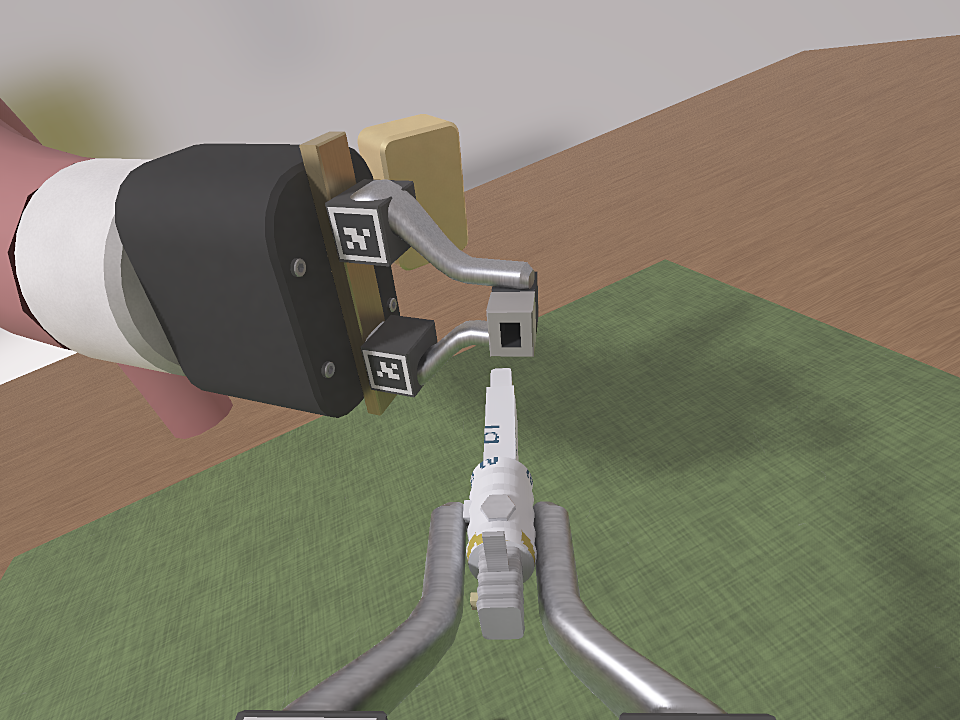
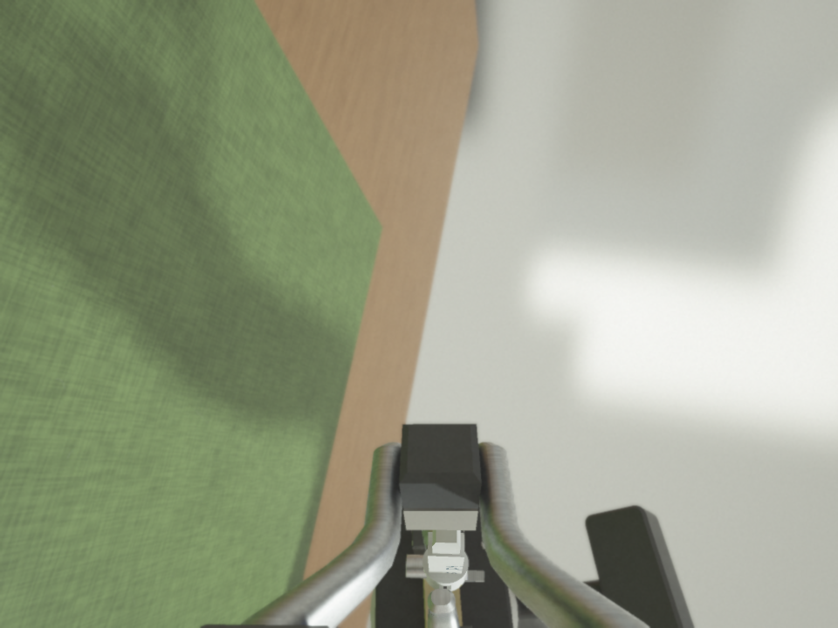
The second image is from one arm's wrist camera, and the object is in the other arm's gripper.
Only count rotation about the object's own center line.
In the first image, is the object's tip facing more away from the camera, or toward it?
Away
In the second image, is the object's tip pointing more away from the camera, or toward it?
Toward
